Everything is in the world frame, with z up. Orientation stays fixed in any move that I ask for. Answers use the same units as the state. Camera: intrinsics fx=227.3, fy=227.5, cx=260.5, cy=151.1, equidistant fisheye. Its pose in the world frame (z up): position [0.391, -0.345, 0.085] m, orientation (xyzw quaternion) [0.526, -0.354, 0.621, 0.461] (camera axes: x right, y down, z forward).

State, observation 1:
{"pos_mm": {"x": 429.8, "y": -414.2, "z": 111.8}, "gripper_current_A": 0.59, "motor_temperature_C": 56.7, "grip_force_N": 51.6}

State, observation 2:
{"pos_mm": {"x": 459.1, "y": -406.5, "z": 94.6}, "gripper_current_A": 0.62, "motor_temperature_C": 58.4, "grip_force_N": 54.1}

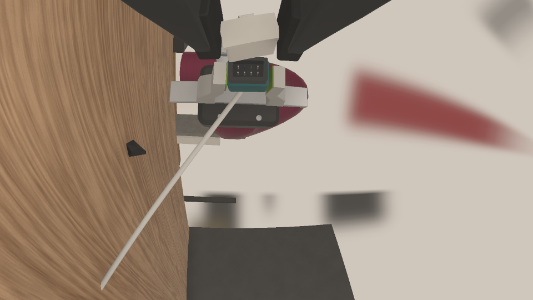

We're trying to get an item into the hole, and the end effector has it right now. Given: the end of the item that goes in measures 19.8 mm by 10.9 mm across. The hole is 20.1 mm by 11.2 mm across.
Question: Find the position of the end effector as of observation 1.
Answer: {"x": 429.8, "y": -414.2, "z": 111.8}
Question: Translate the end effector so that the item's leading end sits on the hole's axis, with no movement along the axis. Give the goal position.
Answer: {"x": 465.3, "y": -404.3, "z": 94.0}
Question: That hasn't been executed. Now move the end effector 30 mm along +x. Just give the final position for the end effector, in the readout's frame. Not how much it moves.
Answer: {"x": 489.1, "y": -406.5, "z": 94.6}
